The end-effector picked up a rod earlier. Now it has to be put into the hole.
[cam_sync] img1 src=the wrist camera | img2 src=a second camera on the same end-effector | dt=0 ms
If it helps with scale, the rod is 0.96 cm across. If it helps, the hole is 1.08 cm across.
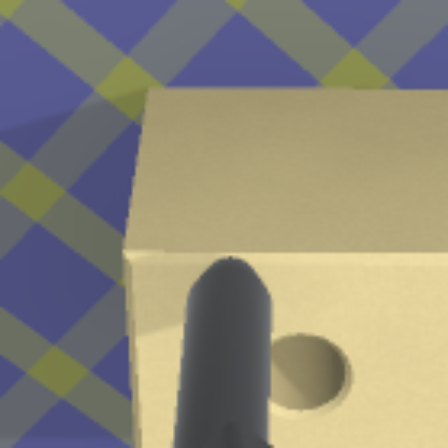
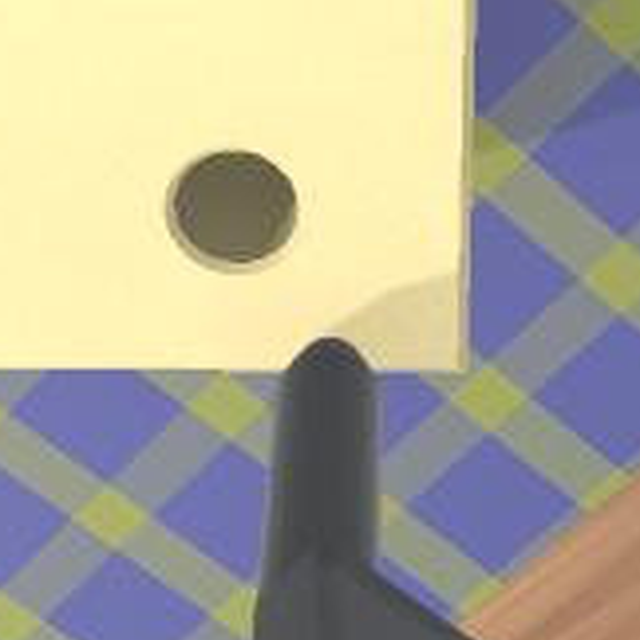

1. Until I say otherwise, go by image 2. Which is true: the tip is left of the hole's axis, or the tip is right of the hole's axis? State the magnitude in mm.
9.6 mm right
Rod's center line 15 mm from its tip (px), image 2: [325, 455]
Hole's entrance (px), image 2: [235, 211]
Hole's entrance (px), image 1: [300, 377]
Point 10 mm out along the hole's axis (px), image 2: [228, 266]
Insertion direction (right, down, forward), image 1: [0.00, -0.62, 0.79]
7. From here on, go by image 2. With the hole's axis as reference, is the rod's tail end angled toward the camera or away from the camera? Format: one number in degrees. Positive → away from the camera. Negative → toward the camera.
0
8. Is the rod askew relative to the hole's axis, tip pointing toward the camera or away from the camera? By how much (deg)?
0°
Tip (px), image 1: [230, 279]
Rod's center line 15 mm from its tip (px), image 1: [226, 350]
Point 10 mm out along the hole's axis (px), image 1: [300, 425]
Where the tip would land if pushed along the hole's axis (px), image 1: [231, 272]
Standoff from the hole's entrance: 1.5 mm
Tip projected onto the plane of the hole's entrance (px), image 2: [331, 356]
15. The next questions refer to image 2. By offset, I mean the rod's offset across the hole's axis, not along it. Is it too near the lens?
No
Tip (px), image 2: [330, 365]
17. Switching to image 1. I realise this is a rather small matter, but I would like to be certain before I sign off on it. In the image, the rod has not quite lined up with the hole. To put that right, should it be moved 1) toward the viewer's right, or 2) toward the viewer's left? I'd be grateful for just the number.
1
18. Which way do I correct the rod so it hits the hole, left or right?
right
